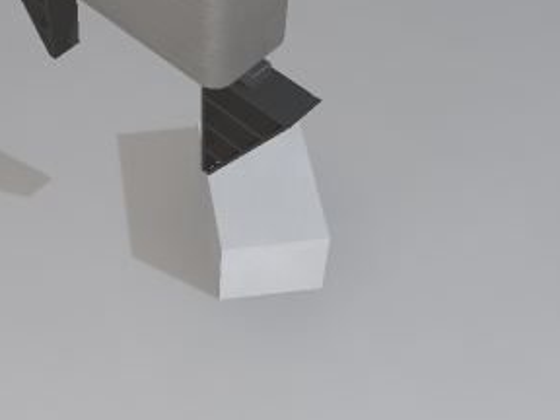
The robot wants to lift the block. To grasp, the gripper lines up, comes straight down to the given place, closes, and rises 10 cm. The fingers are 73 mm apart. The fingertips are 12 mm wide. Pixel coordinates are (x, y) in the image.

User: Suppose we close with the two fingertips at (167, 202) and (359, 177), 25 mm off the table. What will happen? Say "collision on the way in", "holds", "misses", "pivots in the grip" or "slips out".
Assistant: holds
